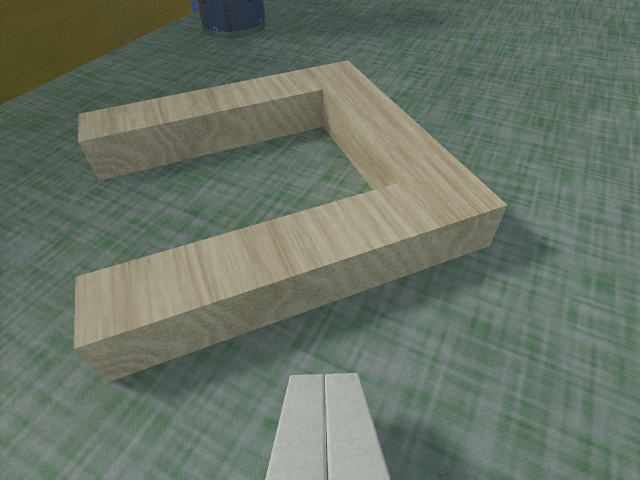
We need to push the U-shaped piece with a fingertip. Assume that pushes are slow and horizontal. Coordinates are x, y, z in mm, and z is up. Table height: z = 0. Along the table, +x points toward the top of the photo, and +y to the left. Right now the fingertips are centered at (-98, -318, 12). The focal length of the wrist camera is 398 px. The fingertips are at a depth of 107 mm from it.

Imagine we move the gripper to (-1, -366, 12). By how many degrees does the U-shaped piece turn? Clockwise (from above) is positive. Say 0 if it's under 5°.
-22

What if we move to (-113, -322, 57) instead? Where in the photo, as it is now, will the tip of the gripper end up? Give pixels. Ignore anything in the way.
(347, 401)

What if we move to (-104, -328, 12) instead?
(364, 432)
